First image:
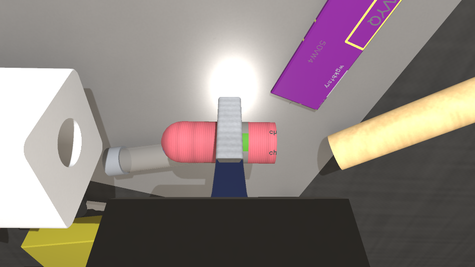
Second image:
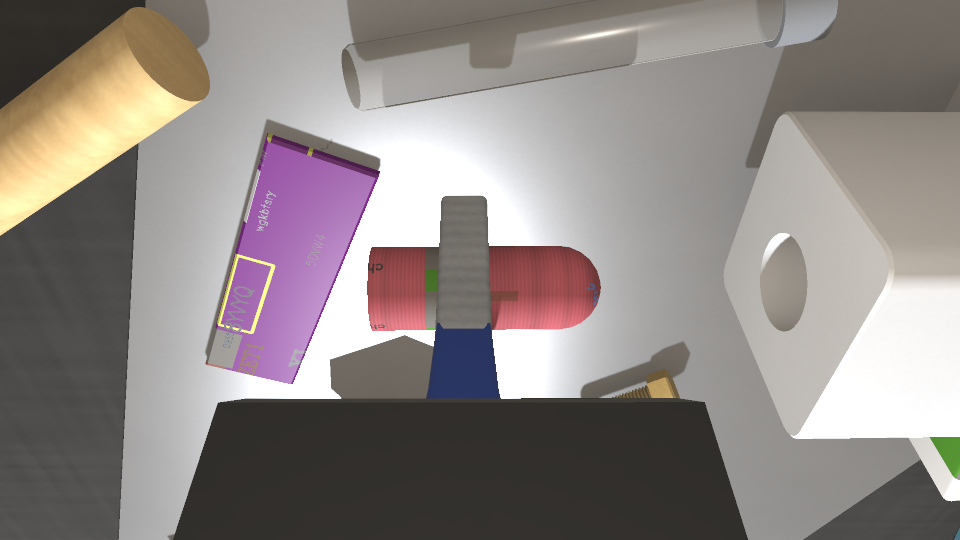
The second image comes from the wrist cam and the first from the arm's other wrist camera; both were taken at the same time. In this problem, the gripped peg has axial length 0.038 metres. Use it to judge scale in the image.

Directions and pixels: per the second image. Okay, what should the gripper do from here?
It's lined up and straight, so push it straight in.
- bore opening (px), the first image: (70, 142)
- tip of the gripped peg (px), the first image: (162, 141)
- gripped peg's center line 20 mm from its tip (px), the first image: (220, 142)
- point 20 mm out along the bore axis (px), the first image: (129, 143)
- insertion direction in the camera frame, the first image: [-1.00, -0.01, -0.01]
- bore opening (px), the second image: (781, 282)
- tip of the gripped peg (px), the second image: (599, 287)
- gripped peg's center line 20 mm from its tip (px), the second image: (481, 288)
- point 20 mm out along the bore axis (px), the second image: (665, 282)
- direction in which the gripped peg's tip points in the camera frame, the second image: [1.00, -0.01, 0.03]
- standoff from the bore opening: 31.2 mm
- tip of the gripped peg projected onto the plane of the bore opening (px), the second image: (780, 286)
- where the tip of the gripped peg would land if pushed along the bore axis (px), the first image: (69, 140)

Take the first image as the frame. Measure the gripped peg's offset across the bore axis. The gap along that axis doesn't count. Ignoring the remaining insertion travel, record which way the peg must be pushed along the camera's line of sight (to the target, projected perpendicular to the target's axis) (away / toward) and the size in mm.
Away, 0.7 mm

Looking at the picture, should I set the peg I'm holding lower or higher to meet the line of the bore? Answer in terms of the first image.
lower

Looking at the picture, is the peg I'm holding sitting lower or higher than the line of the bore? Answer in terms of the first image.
higher
